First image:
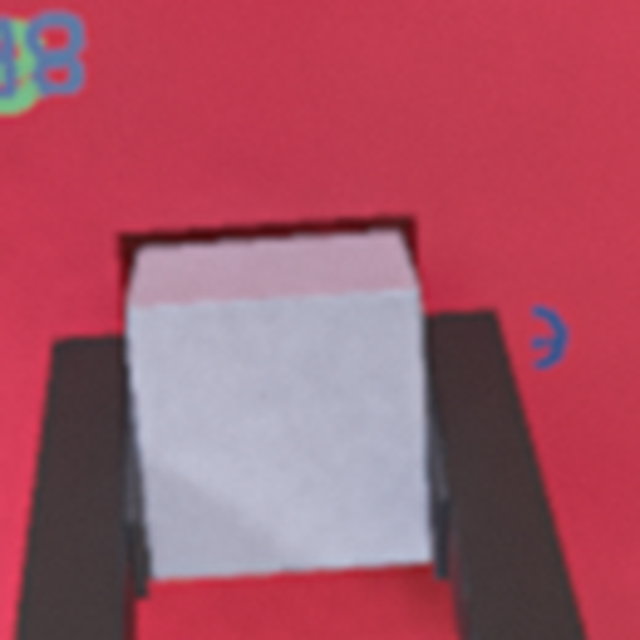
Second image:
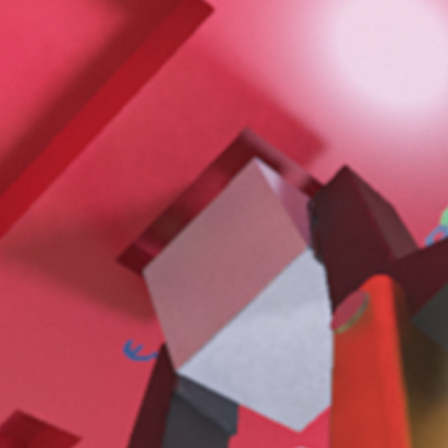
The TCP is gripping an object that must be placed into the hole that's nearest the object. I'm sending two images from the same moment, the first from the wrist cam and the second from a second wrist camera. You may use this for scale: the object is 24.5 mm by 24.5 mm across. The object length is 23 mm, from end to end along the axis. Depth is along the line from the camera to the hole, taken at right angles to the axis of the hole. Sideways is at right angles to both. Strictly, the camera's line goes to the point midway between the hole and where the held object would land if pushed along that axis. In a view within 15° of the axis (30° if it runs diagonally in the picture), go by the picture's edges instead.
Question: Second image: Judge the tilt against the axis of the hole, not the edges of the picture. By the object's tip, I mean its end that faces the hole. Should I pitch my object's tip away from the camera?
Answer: No.
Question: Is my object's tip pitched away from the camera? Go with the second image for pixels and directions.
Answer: Yes.
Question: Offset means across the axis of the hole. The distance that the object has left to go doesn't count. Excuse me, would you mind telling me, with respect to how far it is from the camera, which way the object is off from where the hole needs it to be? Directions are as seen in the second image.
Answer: Too far from the camera
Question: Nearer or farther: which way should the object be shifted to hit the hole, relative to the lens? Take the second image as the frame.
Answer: Nearer
